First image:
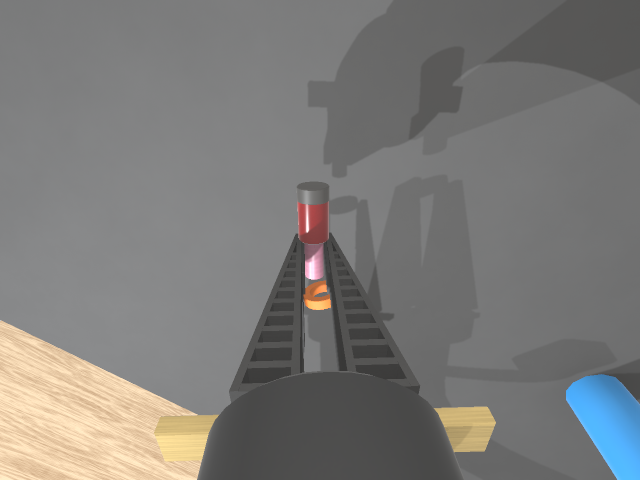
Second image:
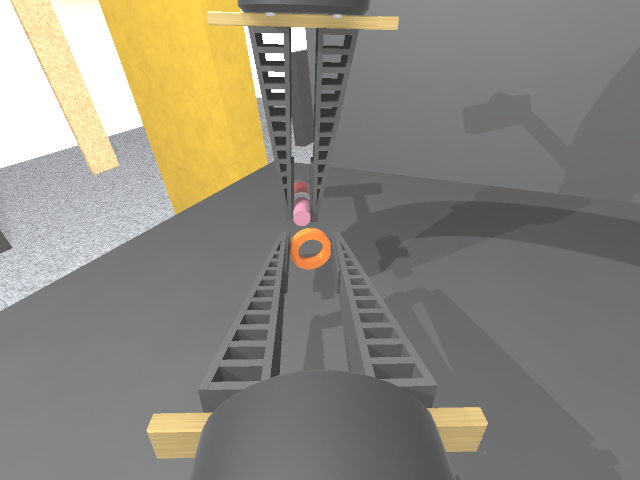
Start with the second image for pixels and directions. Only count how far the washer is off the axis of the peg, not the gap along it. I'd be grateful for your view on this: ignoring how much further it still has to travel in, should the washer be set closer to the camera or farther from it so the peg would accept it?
closer

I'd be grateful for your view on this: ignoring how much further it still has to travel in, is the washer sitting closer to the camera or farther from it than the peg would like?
farther

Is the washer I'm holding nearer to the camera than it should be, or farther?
It's farther than it should be.

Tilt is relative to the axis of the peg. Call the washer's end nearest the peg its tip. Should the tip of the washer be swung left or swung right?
It should be swung right.

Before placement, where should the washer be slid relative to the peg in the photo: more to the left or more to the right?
It should be slid more to the left.
